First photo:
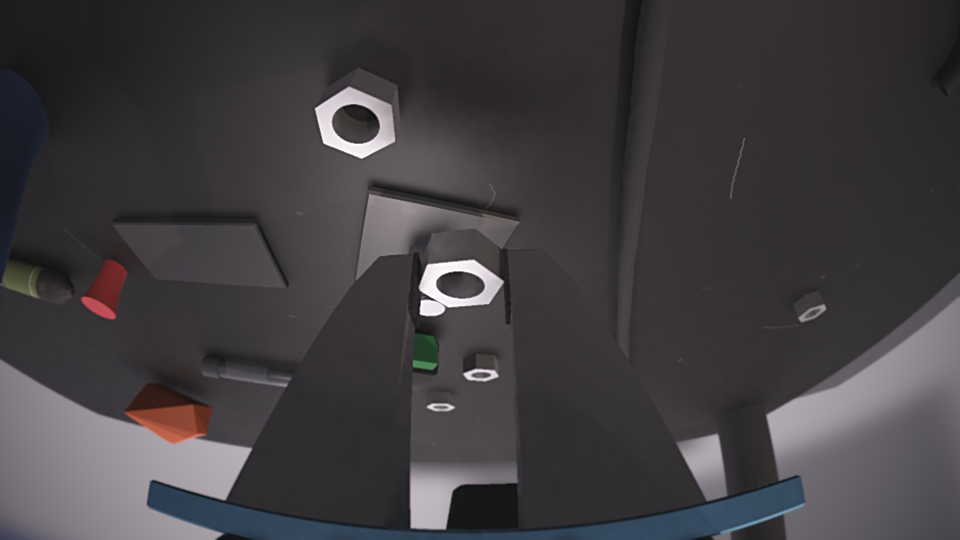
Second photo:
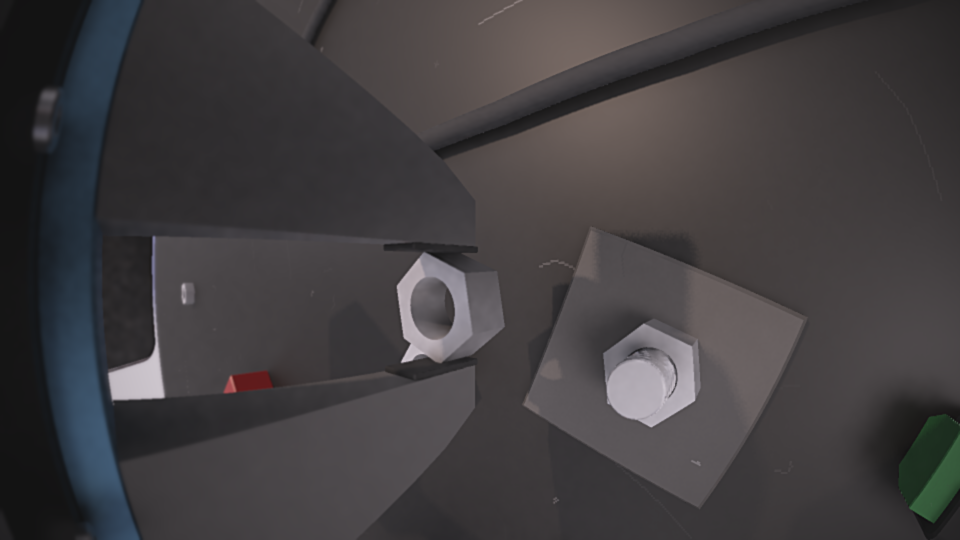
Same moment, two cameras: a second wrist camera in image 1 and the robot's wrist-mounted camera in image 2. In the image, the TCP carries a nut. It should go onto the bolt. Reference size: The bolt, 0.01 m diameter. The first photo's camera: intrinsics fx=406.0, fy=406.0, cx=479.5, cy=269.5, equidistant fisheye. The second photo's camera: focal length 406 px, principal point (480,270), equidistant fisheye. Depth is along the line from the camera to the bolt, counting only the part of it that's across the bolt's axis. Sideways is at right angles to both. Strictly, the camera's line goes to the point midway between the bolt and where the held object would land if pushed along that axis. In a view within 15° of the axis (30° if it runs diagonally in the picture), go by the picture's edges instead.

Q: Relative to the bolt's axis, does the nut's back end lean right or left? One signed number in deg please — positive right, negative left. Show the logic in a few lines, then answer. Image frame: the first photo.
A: Leading end at (462,253)
10 mm back along its center line: (459,291)
If it were straight, that would be at (461,292)
The difference has a component of 2.2 px left
At about 4.84 px/mm, that's 2.2 / 4.84 = 0.5 mm
Its back end leans asin(0.5 / 10) = 3° that way, so its leading end points right
Answer: -3

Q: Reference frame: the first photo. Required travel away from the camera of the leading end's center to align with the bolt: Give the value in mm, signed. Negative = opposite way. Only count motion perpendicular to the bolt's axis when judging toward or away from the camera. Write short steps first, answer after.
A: The first photo: leading end at (462,253), bolt at (428,308)
The second photo: leading end at (465,303), bolt at (634,390)
Let g be the gap along the axis, d the offset away from the first photo's camera, and s the offset to the right in the first photo
s ≈ 7.8 mm
In the first photo it looks -12.4 mm out along the axis: 0.88 g + 0.48 d - 0.02 s = -12.4
In the second photo it looks -30.8 mm across the axis (down is positive): 0.85 d - 0.52 s = -30.8
Solving: g = 3.2 mm, d = -31.5 mm
Answer: 31.5

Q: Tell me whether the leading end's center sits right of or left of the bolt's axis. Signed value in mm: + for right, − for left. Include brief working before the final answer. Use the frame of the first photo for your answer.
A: Leading end at (462,253), bolt at (428,308)
Gap along the axis ≈ 3.2 mm
Pushed straight on, it lands at (462,242)
Its miss has a component of 30.3 px right
Scale that way ≈ 3.9 px/mm
Offset = 30.3 / 3.9 = 7.8 mm
Answer: 7.8

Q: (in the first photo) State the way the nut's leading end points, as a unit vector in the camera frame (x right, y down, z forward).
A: [0.03, -0.81, 0.59]

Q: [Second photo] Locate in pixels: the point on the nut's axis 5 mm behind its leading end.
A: (446,306)

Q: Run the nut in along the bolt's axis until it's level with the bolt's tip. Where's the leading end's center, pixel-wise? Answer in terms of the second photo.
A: (476,302)
